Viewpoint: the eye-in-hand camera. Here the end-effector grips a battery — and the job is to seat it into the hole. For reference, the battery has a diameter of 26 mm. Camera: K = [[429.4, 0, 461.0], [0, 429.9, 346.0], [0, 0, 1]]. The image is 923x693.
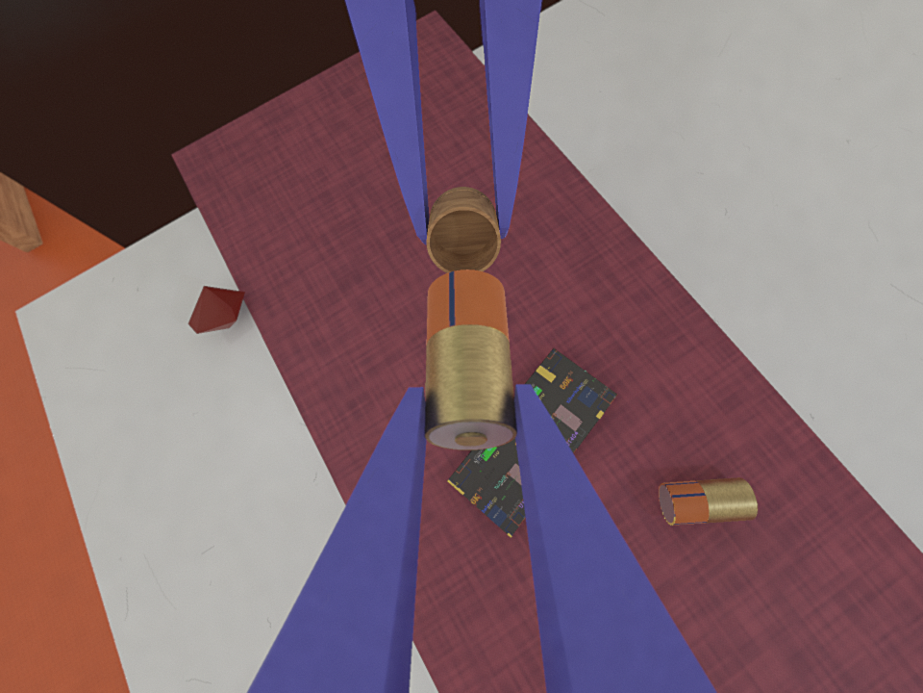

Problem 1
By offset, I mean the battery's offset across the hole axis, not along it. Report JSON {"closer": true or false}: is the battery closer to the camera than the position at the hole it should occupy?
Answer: {"closer": false}
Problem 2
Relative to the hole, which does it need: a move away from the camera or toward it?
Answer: toward
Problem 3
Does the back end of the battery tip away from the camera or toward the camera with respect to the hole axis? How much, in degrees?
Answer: 22° away
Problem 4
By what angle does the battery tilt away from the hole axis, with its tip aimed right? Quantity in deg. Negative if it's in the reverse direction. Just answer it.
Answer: 0
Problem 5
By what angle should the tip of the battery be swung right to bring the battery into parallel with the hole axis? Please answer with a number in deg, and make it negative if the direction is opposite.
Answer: 0
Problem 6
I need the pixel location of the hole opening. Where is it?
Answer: (463, 243)
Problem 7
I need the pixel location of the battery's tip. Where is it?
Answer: (466, 294)
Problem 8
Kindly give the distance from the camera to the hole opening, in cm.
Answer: 17.4 cm
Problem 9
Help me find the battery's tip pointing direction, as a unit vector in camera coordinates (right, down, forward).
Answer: [-0.02, -0.86, 0.51]
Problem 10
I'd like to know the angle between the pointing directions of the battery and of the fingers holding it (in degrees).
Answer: 23
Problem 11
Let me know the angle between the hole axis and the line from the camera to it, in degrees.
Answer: 24
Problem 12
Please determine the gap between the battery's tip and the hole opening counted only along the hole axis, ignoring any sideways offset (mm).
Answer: 32.9
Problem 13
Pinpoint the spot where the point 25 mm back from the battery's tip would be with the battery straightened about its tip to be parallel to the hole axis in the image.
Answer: (467, 338)
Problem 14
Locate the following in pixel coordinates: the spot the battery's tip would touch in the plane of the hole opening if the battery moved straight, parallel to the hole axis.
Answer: (464, 251)
